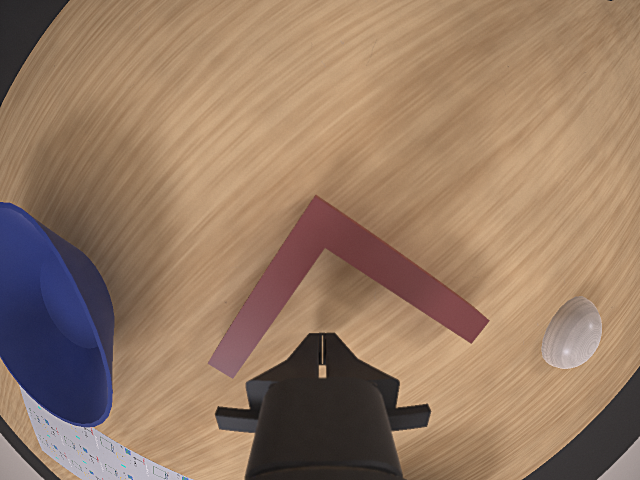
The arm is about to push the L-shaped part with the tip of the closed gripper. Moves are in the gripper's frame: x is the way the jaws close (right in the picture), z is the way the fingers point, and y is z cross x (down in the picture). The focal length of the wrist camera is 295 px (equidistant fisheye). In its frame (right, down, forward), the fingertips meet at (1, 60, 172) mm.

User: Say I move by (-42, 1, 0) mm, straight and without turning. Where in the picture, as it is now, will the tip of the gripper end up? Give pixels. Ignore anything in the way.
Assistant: (253, 338)

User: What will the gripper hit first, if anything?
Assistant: The L-shaped part

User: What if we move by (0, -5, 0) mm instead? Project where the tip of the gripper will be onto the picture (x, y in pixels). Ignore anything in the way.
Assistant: (322, 331)
